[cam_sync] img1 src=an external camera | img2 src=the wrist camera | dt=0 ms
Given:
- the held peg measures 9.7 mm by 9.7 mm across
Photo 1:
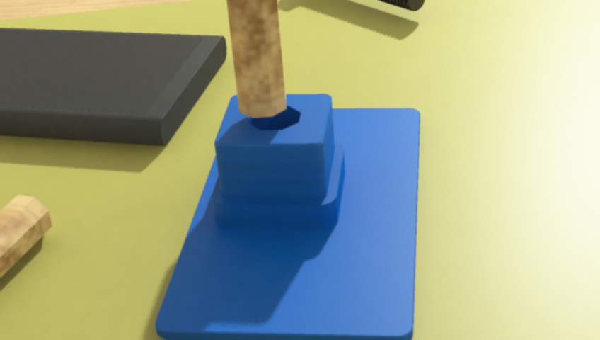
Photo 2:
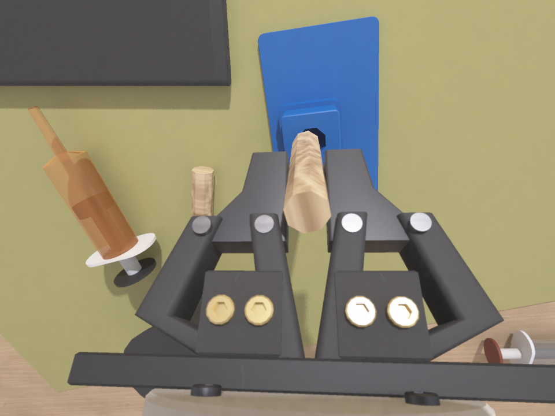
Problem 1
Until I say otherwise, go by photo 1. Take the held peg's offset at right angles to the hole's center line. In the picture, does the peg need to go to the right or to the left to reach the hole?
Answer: It needs to go to the right.
